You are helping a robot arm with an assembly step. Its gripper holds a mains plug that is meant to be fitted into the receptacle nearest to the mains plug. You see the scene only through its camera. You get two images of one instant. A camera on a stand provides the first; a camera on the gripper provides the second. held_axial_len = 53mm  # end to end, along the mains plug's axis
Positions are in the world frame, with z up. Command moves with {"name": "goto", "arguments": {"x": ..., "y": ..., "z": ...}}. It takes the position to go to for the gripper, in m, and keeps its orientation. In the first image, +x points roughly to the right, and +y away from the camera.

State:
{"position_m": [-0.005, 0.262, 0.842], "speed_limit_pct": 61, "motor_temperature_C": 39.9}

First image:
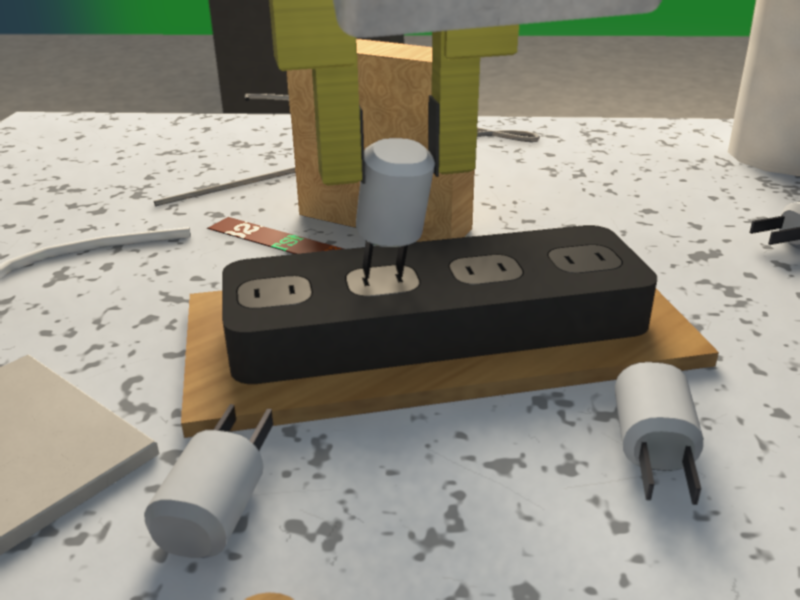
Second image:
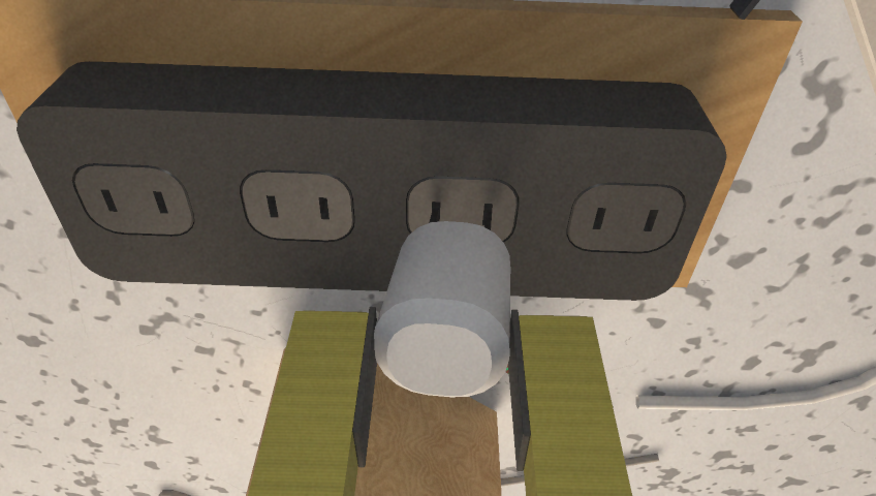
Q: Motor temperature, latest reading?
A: 39.9 C

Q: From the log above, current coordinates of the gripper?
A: [-0.005, 0.262, 0.842]

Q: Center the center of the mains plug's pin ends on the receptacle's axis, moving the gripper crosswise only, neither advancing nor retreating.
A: {"name": "goto", "arguments": {"x": -0.005, "y": 0.262, "z": 0.842}}
